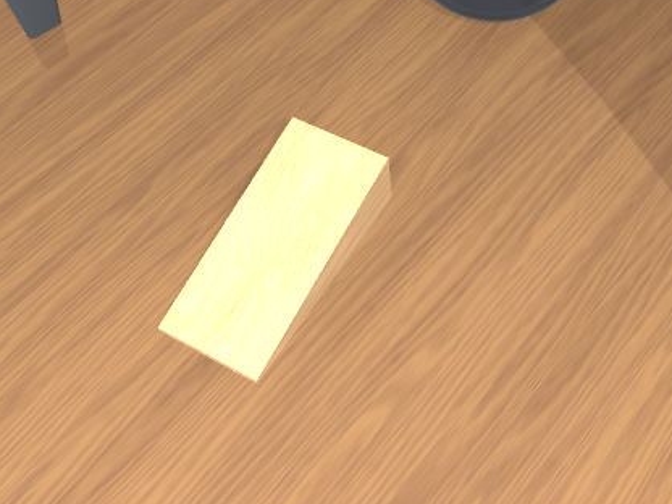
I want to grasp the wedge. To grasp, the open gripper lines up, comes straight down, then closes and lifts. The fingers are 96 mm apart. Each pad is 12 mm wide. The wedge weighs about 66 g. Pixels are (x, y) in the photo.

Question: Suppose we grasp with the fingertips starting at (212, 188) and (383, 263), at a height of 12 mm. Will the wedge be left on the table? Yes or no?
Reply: No
